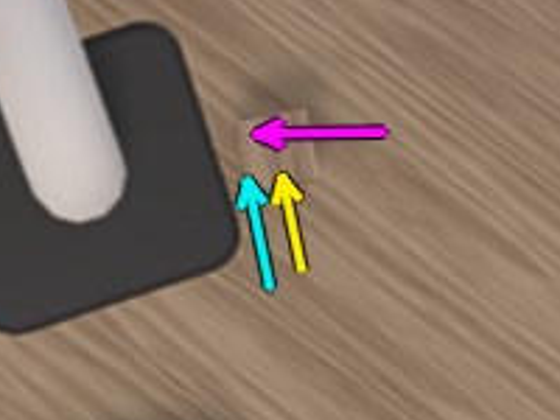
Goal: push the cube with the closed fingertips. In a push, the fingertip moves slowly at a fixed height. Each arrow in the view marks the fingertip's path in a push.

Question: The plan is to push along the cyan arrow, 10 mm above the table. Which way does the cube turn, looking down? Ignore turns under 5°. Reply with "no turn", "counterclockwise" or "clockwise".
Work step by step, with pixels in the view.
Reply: The push goes from [269, 286] to [247, 181].
In the view, it goes mostly up.
The center of mass is at [275, 153].
The push's line passes left of the center of mass.
Pushing up, left of the center of mass, turns it clockwise.
Answer: clockwise
